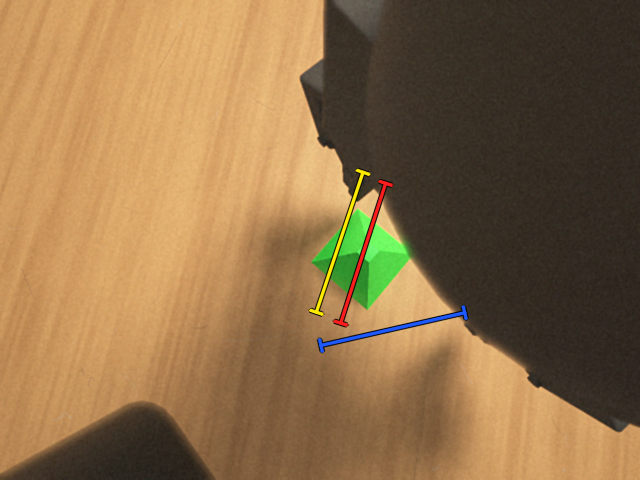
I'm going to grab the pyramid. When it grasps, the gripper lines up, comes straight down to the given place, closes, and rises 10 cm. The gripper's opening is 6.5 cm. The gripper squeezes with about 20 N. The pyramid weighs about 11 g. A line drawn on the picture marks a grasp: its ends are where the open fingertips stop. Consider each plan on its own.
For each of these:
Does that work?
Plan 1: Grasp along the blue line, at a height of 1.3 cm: No.
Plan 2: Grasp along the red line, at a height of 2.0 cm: No.
